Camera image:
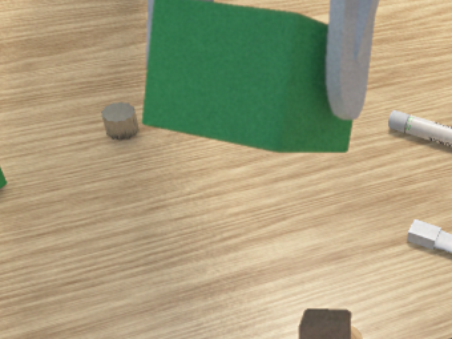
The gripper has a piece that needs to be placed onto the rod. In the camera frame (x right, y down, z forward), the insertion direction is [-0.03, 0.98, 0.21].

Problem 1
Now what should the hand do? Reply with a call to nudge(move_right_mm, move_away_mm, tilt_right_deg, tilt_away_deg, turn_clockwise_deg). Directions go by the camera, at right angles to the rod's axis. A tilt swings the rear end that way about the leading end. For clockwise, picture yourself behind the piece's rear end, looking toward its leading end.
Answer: nudge(11.9, -2.7, -8, 0, -22)
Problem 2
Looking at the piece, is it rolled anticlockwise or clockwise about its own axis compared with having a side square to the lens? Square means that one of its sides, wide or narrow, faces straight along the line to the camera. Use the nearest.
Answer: clockwise
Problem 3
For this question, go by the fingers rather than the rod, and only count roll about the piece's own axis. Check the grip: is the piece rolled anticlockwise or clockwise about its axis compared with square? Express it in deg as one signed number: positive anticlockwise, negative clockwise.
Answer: -8
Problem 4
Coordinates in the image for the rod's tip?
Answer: (326, 314)
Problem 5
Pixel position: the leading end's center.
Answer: (250, 139)
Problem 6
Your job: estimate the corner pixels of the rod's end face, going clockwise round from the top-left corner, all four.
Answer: (308, 308), (346, 309), (344, 321), (303, 320)
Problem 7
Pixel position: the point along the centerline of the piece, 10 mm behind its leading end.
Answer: (259, 73)
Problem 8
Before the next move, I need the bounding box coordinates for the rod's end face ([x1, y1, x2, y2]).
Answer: [303, 308, 346, 321]
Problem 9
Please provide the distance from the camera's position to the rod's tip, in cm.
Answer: 11.3 cm
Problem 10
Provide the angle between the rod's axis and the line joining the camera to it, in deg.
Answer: 72
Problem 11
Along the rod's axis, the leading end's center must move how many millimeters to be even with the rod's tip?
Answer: 27.5 mm
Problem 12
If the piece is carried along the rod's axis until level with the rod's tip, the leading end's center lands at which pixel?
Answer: (252, 310)
